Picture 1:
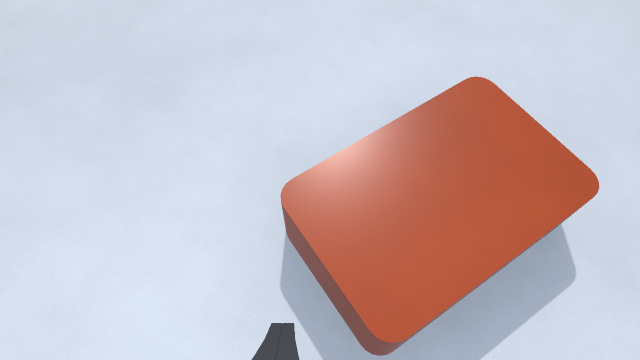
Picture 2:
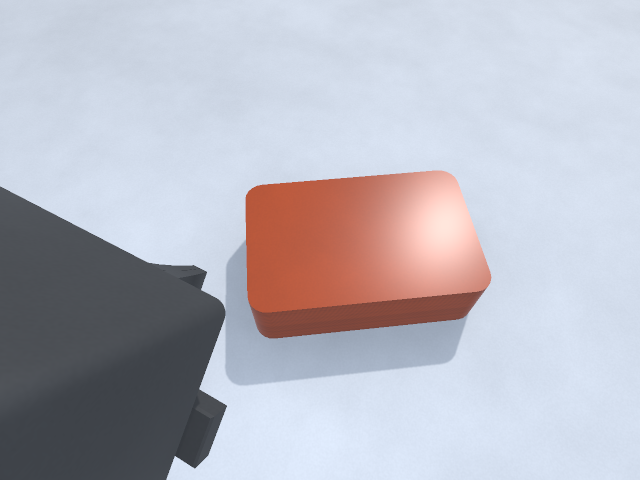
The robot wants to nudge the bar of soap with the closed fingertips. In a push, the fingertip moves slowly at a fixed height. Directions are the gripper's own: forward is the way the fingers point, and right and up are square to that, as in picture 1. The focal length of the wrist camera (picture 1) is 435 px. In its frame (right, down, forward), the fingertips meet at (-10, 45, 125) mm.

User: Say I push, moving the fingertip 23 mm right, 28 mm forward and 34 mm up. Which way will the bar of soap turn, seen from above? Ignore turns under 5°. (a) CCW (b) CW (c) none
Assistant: b
